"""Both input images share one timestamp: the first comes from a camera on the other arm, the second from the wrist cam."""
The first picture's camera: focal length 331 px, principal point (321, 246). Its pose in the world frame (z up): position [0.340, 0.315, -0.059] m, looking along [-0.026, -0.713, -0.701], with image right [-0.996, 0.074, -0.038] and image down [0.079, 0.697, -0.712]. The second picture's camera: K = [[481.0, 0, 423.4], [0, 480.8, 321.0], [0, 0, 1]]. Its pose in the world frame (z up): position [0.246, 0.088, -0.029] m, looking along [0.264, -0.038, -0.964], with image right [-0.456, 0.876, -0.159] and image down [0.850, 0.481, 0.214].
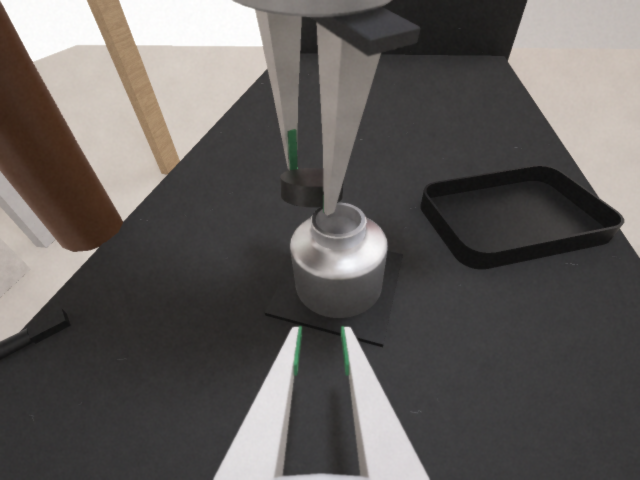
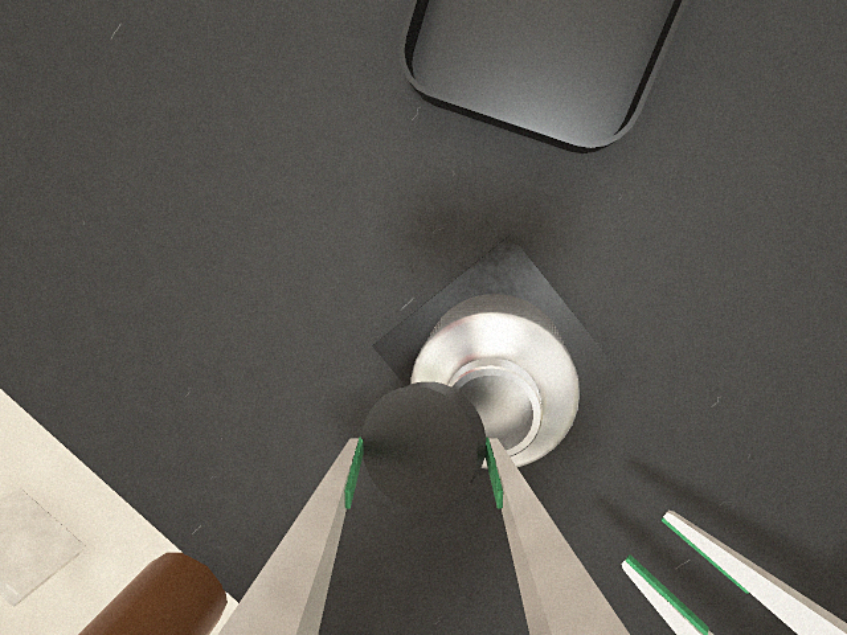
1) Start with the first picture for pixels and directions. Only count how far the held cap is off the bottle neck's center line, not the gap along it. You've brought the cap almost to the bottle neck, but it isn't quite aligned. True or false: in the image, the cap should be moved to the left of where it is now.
False

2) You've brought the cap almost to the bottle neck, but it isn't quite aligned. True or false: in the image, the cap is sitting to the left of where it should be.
True

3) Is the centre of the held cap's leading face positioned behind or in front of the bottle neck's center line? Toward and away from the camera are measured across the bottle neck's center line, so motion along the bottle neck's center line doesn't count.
Behind

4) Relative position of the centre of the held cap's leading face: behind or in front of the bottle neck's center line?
Behind

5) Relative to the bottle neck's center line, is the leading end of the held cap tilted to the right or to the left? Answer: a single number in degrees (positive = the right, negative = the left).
-4

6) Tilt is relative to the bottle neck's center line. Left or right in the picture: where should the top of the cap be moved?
Left

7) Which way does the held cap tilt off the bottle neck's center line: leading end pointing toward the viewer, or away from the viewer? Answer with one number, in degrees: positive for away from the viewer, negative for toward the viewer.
-16

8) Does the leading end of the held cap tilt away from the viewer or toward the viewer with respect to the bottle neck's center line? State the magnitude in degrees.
16° toward
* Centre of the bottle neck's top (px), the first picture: (338, 218)
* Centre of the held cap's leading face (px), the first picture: (311, 196)
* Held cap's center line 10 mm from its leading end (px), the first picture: (312, 183)
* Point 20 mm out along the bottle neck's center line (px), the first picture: (338, 196)
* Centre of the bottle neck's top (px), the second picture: (491, 414)
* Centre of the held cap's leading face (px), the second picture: (430, 438)
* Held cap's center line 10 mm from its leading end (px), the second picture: (421, 444)
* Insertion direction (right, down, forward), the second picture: [0.16, -0.21, 0.96]
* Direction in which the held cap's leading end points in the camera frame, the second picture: [0.35, -0.01, 0.94]
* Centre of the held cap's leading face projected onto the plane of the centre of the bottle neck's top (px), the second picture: (433, 428)
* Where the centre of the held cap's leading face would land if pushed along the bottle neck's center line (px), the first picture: (312, 206)

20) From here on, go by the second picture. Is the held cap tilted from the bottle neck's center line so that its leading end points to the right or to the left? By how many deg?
13° right

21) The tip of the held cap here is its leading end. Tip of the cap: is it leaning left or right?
Right.

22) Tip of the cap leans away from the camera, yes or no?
Yes
